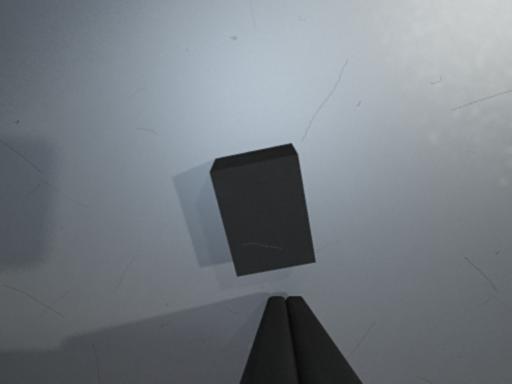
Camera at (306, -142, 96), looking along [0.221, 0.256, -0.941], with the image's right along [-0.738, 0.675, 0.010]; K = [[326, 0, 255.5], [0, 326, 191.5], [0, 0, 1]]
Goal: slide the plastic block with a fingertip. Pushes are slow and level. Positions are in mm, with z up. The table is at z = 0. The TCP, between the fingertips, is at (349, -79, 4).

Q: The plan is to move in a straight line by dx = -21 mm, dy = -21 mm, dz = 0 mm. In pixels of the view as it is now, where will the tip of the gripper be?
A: (291, 232)

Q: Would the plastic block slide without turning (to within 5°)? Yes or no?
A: No
